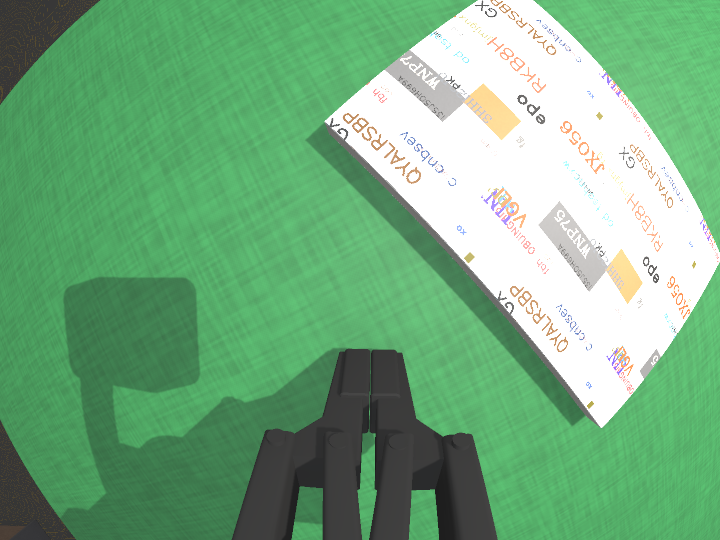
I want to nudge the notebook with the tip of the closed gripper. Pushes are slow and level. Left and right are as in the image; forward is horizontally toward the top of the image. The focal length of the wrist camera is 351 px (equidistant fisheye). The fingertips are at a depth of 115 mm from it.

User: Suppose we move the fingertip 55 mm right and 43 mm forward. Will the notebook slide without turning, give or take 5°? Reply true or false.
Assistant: true
